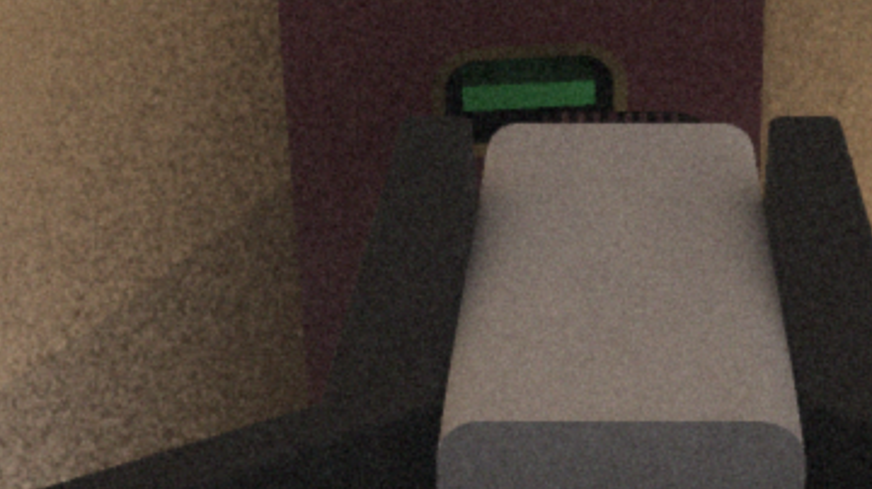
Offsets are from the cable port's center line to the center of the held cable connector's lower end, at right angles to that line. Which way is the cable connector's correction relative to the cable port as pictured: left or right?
Left
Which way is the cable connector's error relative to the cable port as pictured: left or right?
Right
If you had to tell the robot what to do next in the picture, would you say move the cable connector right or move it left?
I'd say move it left.
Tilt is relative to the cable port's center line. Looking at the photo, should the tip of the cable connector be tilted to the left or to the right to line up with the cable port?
To the left.
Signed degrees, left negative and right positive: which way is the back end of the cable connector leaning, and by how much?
-7.4°
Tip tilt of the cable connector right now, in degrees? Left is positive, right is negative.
-7.4°
